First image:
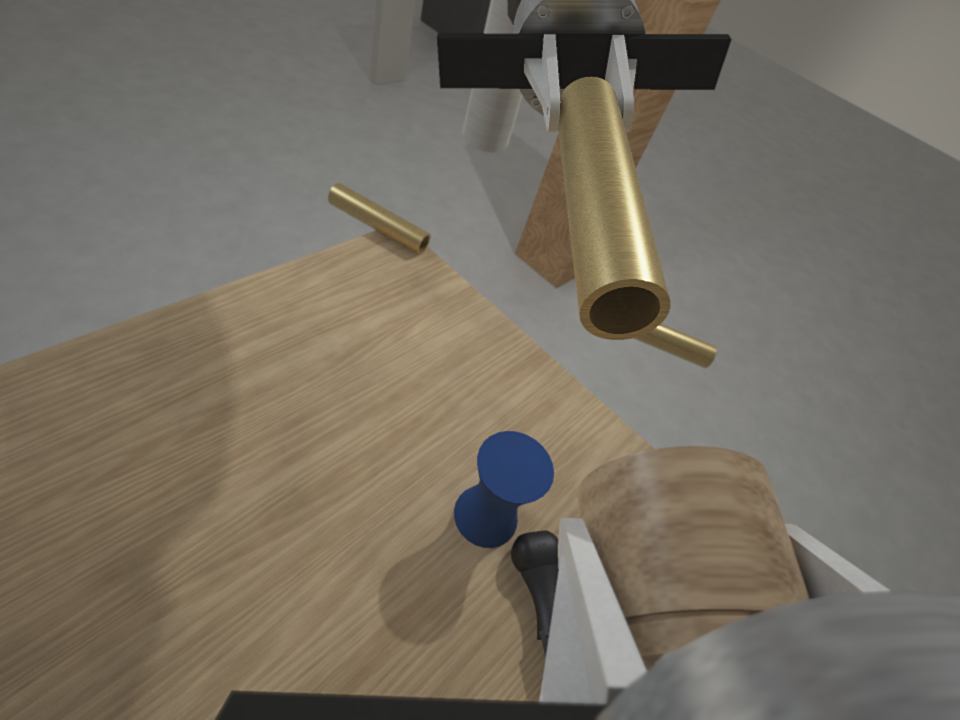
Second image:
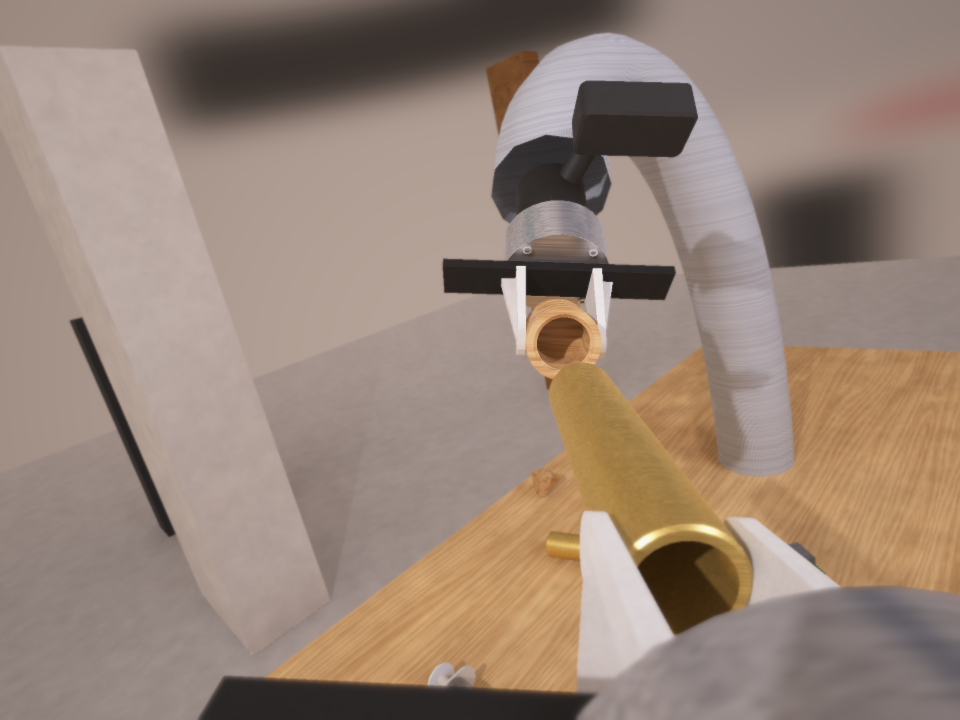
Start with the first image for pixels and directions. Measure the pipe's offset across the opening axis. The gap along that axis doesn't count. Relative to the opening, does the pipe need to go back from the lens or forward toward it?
Forward toward the lens, 6.6 mm.

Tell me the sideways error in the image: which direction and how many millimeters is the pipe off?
Left, 2.2 mm

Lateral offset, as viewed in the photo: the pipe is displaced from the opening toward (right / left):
Left
